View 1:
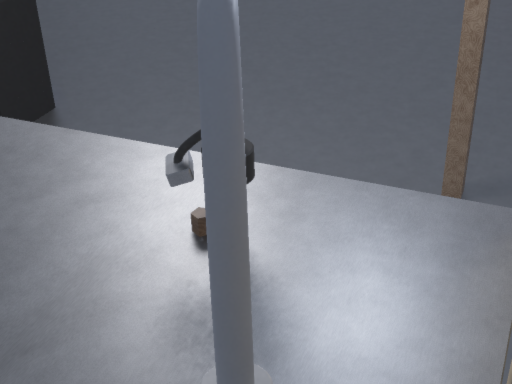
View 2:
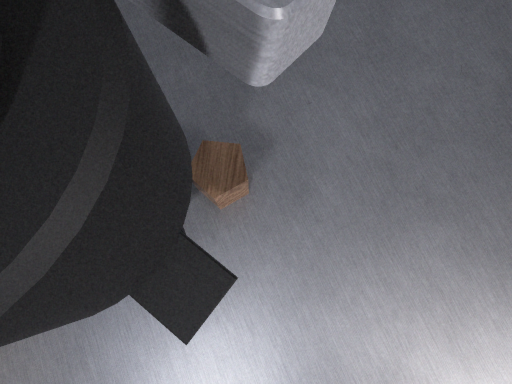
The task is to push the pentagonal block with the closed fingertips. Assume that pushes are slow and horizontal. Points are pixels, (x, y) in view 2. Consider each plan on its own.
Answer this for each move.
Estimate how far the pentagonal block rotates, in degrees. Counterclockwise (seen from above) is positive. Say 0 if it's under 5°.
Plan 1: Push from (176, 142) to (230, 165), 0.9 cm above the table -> -31
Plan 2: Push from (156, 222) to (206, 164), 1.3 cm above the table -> -35
